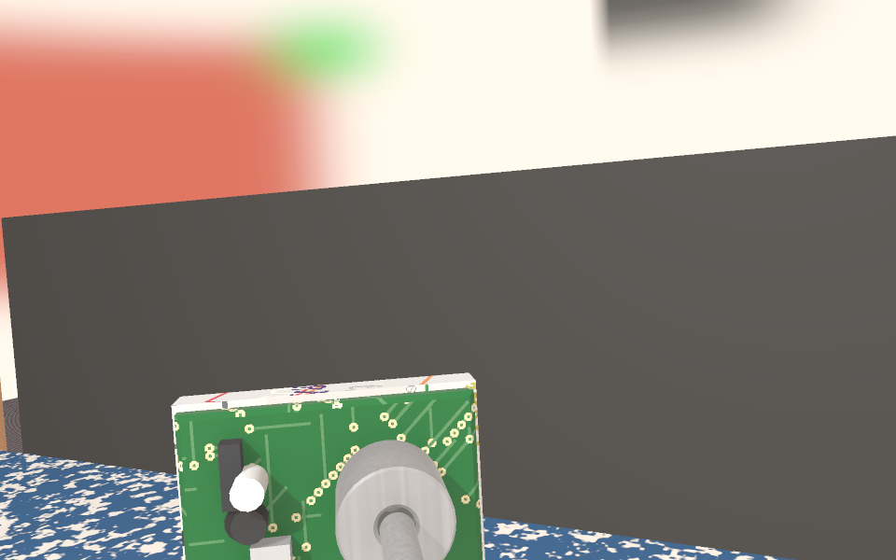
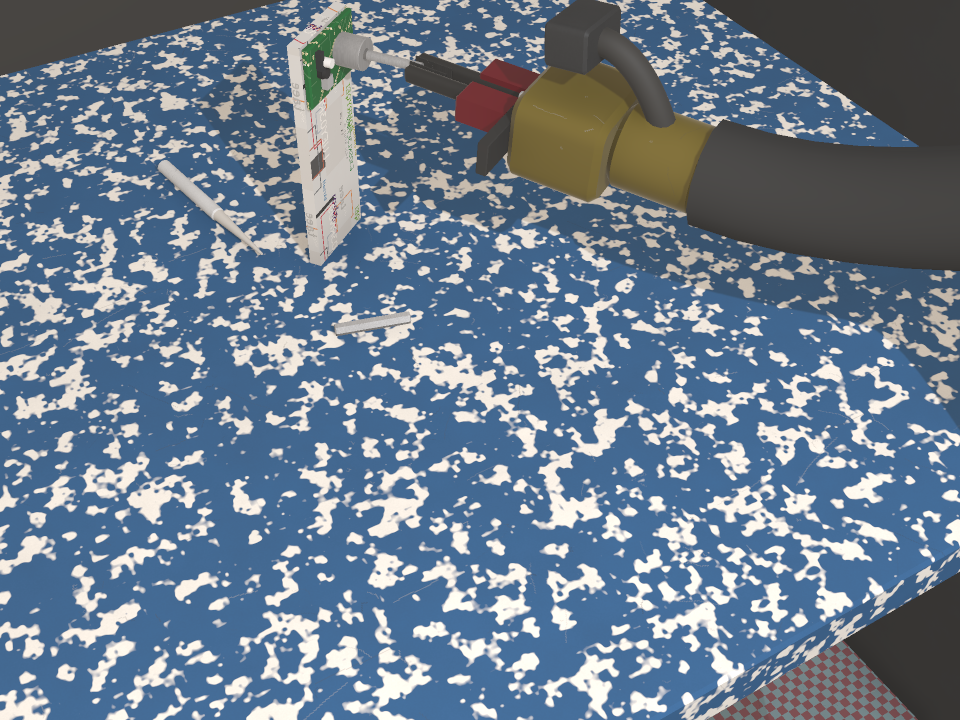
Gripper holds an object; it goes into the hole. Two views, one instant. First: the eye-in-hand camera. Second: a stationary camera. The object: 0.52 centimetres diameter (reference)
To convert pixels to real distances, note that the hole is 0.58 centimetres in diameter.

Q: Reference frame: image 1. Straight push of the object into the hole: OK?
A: Yes. It's lined up and straight, so push it straight in.
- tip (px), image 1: (397, 529)
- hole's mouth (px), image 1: (396, 527)
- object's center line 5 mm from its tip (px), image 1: (400, 543)
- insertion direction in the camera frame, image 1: [-0.15, -0.06, 0.99]
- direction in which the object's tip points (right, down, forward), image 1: [-0.15, -0.06, 0.99]
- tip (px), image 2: (368, 54)
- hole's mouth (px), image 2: (365, 54)
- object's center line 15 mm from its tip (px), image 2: (393, 60)
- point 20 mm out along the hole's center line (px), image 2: (399, 62)
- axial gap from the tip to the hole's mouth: 1.3 mm
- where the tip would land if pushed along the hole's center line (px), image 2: (365, 54)
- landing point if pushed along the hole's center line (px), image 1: (396, 526)

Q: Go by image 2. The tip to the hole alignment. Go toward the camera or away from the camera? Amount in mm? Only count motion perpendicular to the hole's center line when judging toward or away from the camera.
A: 0.1 mm away

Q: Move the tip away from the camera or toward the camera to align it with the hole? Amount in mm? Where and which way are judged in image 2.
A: 0.1 mm away
